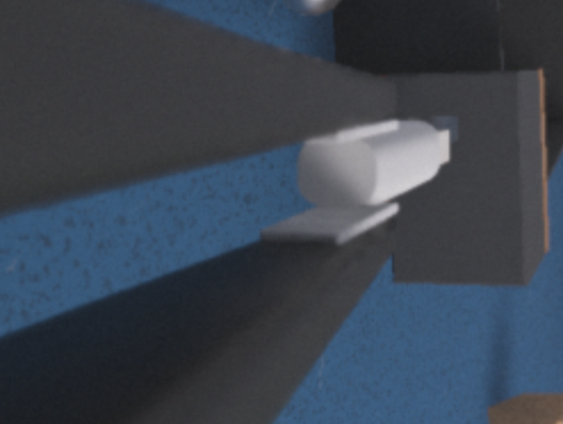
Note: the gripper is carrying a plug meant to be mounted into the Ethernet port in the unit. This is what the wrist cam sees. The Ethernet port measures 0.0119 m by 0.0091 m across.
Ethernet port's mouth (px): (433, 131)
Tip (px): (423, 144)
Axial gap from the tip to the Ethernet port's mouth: 10 mm
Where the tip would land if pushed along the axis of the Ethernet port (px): (435, 140)

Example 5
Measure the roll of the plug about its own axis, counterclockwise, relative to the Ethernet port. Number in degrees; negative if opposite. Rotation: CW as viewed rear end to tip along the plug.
-2

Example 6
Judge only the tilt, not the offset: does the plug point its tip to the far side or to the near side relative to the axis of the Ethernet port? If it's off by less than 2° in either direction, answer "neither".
neither

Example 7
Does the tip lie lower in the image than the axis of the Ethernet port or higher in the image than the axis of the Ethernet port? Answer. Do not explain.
Lower

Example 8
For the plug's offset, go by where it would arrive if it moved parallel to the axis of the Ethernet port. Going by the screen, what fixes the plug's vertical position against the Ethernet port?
Bring it higher
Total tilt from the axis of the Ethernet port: 1°
